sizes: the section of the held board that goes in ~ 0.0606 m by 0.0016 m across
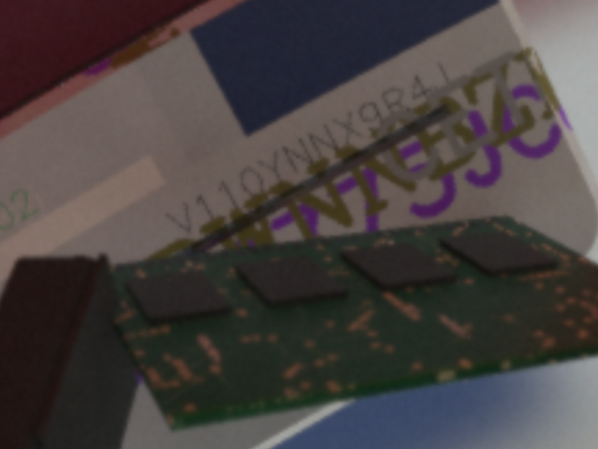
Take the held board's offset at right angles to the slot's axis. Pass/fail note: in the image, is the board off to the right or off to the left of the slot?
Off to the right
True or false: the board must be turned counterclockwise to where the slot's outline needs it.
True
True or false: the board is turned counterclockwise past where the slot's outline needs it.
False
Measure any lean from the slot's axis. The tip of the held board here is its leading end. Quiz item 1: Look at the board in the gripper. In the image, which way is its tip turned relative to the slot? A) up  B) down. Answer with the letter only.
A
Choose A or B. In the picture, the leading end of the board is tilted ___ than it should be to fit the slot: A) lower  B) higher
B
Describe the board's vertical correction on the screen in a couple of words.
Move it up
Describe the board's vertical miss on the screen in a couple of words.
Too far down
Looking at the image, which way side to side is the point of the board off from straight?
Left
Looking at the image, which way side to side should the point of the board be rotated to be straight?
Right
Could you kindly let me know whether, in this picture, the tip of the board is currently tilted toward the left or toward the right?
The tip is tilted toward the left.
